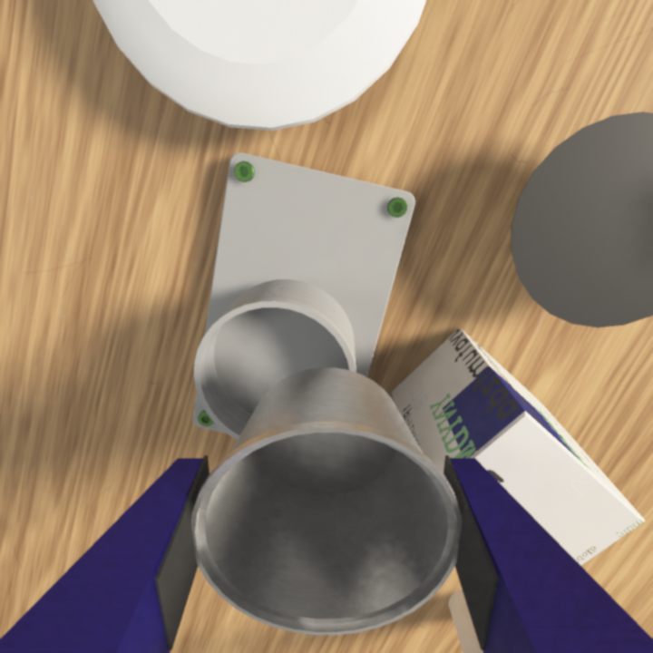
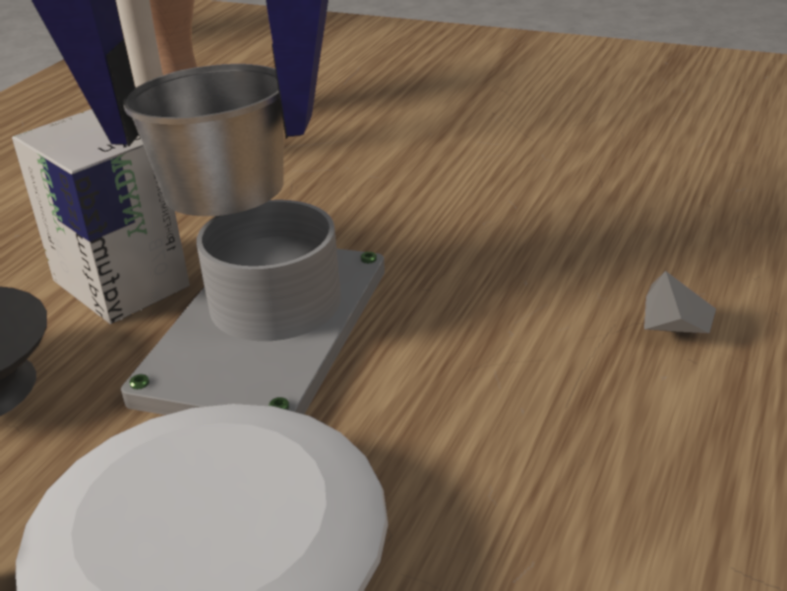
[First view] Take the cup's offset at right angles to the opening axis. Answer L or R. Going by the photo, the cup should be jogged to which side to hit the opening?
L

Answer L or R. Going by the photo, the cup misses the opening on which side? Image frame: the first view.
R

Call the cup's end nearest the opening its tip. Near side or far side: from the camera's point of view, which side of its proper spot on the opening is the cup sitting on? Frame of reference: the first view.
Far side

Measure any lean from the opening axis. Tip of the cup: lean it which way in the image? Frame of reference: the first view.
Right

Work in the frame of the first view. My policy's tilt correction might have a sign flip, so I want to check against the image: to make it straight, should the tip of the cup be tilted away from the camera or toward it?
The tip should be tilted away from the camera.

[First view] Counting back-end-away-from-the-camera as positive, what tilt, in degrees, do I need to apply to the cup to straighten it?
-3 degrees
